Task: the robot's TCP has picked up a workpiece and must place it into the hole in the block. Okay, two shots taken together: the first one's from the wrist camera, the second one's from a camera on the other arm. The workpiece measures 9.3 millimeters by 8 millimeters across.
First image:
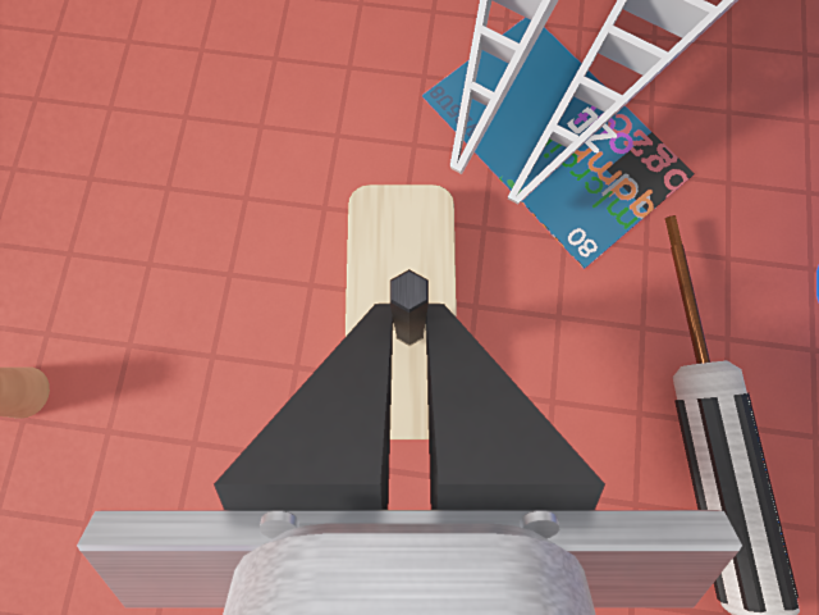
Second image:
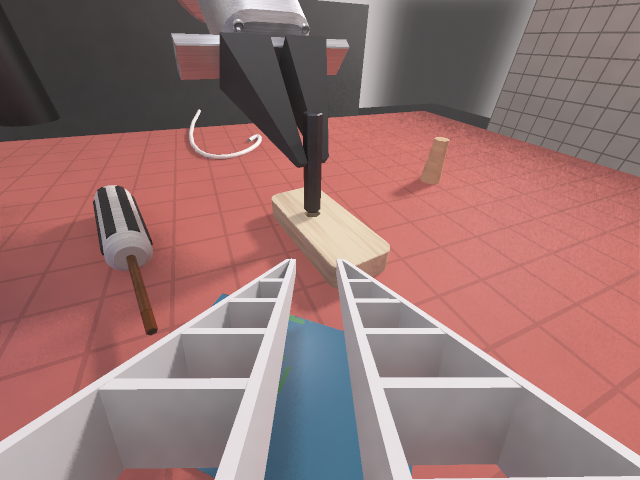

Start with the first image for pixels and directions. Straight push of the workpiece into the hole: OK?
Yes. It's lined up and straight, so push it straight in.
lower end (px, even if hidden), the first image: [409, 329]
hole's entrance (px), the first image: [409, 330]
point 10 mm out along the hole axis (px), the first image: [409, 325]
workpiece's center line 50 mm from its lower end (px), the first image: [409, 291]
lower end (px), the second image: [312, 209]
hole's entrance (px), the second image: [312, 213]
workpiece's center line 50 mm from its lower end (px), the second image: [312, 114]
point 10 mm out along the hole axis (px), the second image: [312, 197]
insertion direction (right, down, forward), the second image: [-0.03, 0.79, 0.62]
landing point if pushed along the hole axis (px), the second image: [312, 213]
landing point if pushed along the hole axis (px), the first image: [409, 331]
